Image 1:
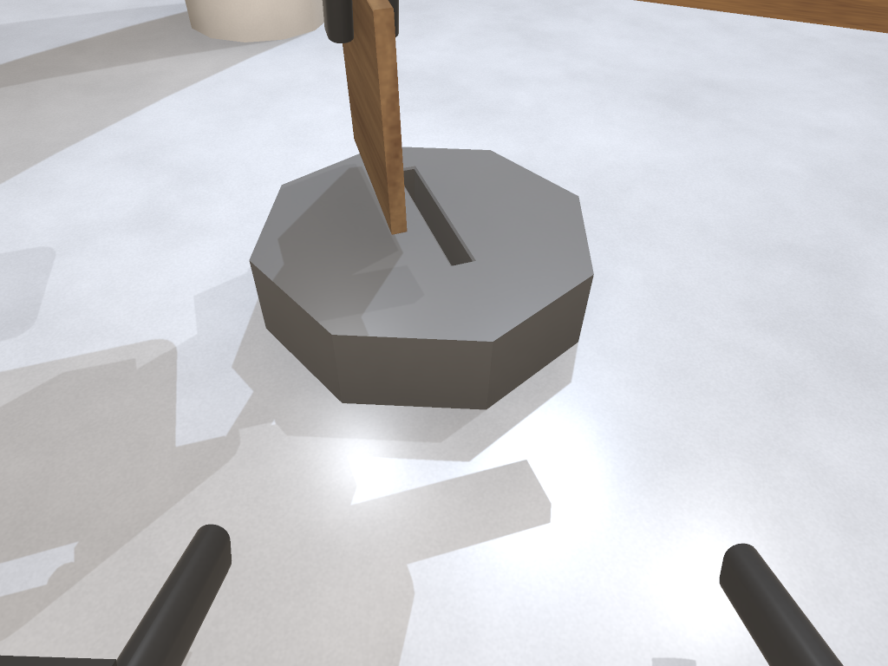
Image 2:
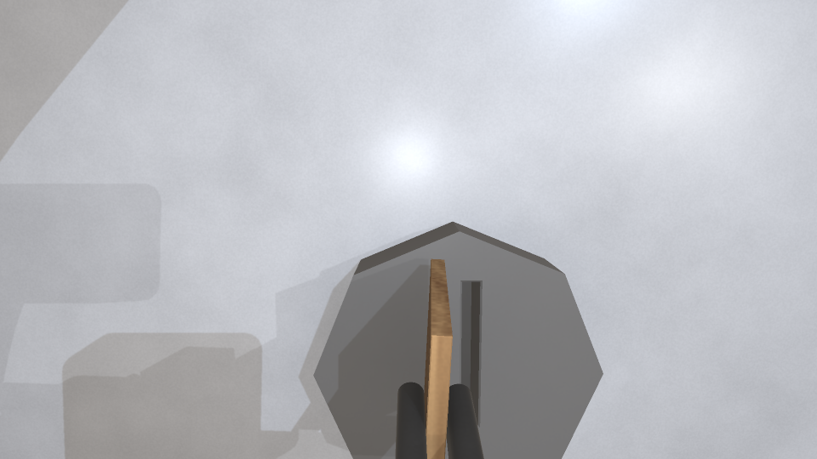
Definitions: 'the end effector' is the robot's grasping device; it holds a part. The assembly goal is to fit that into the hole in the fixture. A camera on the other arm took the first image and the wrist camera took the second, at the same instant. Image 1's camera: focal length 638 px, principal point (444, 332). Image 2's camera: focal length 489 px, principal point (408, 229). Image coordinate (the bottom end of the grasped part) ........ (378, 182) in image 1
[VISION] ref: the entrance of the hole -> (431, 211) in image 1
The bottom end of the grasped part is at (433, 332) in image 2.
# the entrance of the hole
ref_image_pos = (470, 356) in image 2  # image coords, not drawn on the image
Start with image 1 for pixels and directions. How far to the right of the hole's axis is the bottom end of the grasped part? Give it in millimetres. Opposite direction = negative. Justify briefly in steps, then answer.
Leading end at (378, 182), hole at (431, 211)
Gap along the axis ≈ 5.6 mm
Pushed straight in, it lands at (379, 200)
Its miss has a component of 51.2 px to the left
Scale that way ≈ 3.68 px/mm
Offset = 51.2 / 3.68 = 13.9 mm
=> -13.9
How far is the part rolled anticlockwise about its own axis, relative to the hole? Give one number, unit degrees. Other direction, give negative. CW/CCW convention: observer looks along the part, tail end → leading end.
-3
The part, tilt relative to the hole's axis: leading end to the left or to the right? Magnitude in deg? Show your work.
Leading end at (378, 182)
30 mm back along its center line: (368, 74)
If it were straight, that would be at (371, 70)
The difference has a component of 3.1 px to the left
At about 4.28 px/mm, that's 3.1 / 4.28 = 0.7 mm
Its tail end leans asin(0.7 / 30) = 1° that way, so its leading end points to the right
=> 1° right
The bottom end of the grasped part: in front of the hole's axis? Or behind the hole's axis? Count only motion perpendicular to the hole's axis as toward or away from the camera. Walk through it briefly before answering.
Image 1: leading end at (378, 182), hole at (431, 211)
Image 2: leading end at (433, 332), hole at (470, 356)
Let g be the gap along the axis, d the offset away from image 1's camera, and s the offset to the right in image 1
s ≈ -13.9 mm
In image 1 it looks 7.6 mm out along the axis: 0.84 g + 0.55 d + 0.03 s = 7.6
In image 2 it looks -9.3 mm out along the axis: 0.41 g - 0.77 d + 0.5 s = -9.3
Solving: g = 5.6 mm, d = 6.0 mm
=> Behind
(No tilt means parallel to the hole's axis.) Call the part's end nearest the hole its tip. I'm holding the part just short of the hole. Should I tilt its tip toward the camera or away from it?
Toward the camera.
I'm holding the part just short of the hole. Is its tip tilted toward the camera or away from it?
Away from the camera.
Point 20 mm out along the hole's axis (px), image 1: (431, 142)
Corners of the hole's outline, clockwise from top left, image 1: (396, 170), (414, 167), (473, 259), (451, 264)
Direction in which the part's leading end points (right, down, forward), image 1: [0.00, 0.67, 0.75]
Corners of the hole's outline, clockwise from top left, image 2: (462, 282), (480, 282), (478, 426), (460, 426)
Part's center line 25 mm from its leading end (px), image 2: (434, 374)
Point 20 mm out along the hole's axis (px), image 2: (479, 385)
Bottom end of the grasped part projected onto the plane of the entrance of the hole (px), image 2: (432, 326)
